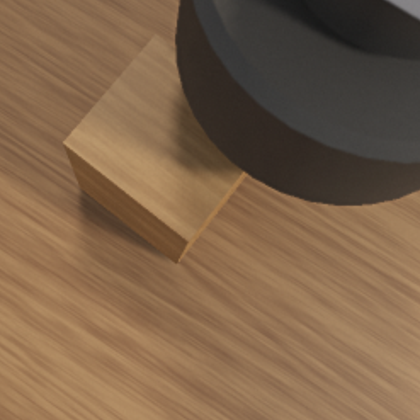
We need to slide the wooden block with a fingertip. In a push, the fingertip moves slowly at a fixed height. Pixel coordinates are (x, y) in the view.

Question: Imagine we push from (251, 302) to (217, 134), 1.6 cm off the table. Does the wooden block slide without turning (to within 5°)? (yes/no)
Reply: no
